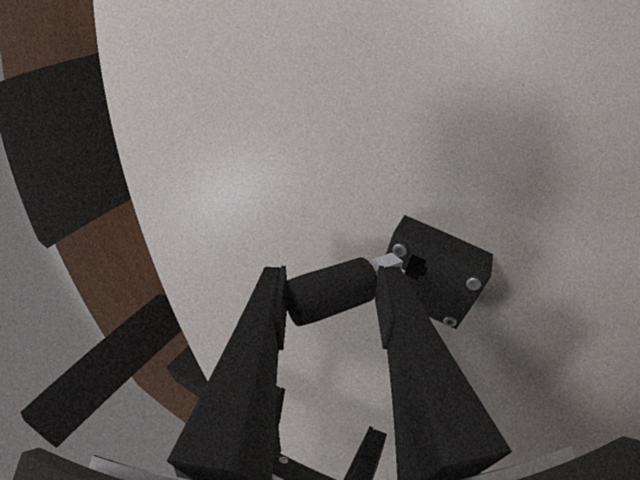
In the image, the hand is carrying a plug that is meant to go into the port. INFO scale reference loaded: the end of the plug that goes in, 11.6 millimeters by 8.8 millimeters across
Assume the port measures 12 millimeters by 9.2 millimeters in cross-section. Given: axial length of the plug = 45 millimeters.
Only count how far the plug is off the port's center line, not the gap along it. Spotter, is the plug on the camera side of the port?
Yes
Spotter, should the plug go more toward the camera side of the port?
No
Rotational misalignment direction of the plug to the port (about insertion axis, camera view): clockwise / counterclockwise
counterclockwise
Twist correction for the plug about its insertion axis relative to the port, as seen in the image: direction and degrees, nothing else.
clockwise 9°
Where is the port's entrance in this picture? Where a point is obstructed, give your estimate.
(414,267)
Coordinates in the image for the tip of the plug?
(395,268)
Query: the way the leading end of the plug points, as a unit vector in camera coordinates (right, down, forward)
[0.87, -0.22, 0.45]
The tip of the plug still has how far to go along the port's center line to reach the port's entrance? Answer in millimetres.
11.4 mm
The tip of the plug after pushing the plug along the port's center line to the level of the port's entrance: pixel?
(403,254)
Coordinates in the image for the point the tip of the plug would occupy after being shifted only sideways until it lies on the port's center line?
(407,282)
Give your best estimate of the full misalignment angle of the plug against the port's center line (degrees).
32
